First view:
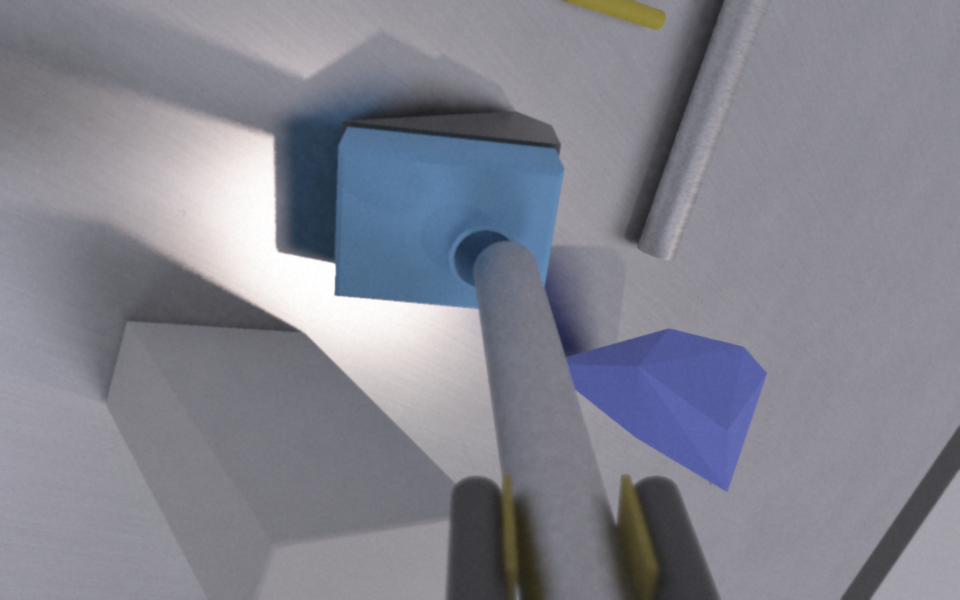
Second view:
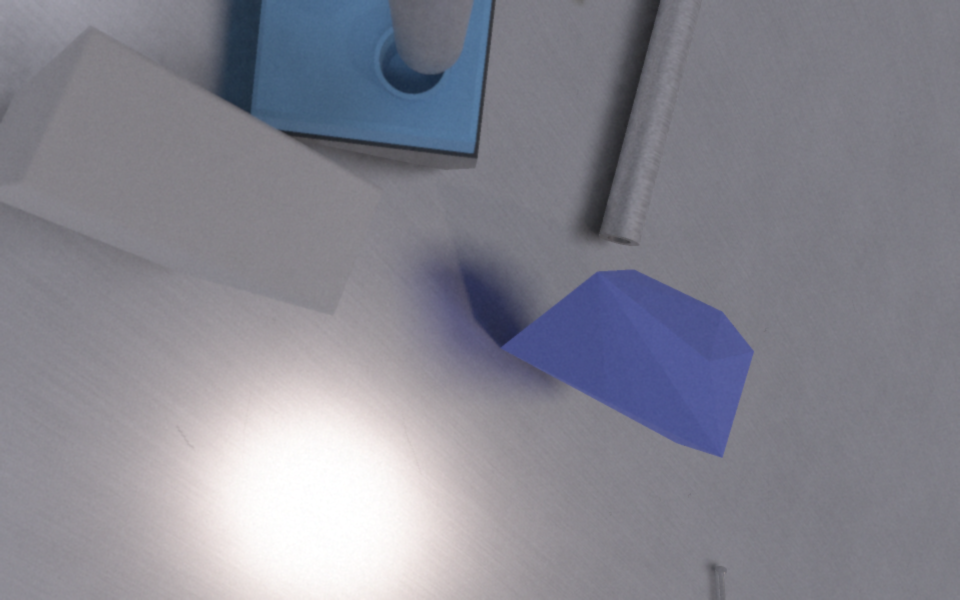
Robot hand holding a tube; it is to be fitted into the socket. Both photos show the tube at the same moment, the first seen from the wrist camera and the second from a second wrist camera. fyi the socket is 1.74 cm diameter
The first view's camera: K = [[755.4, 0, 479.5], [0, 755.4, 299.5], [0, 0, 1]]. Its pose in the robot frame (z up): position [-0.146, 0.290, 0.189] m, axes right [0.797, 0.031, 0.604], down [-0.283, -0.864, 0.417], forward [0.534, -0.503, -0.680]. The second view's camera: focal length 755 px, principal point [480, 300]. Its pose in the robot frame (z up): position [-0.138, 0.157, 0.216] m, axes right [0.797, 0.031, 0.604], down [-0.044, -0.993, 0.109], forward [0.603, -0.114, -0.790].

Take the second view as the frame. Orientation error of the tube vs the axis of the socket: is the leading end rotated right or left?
left
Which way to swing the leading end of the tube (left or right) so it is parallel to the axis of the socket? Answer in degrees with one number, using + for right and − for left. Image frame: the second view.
2
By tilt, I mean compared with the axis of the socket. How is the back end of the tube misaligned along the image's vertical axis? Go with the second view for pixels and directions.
Tilted down
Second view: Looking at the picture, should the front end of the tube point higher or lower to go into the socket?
lower
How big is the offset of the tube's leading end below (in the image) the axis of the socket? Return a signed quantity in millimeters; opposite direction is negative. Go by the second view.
-2.1
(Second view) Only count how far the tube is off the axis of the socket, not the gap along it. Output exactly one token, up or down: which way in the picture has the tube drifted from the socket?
up
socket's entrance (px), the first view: [485, 259]
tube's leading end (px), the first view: [505, 270]
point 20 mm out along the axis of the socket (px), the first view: [488, 292]
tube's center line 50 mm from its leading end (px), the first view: [530, 386]
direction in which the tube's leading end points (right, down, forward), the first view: [-0.07, -0.50, 0.86]
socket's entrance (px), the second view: [412, 60]
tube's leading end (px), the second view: [429, 39]
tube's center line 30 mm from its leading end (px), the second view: [430, 4]
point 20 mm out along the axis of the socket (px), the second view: [408, 37]
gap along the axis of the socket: 11.6 mm
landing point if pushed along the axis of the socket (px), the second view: [430, 52]
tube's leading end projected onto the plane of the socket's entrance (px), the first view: [502, 252]
